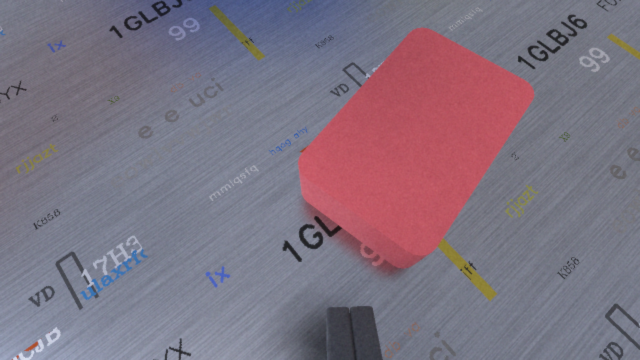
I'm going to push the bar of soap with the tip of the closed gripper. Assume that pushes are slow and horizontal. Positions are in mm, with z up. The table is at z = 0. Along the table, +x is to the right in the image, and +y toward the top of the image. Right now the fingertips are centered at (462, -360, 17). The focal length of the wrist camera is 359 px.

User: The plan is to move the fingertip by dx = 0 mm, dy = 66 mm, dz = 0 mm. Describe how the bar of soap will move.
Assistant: It slides, and turns clockwise by about 25° (seen from above).
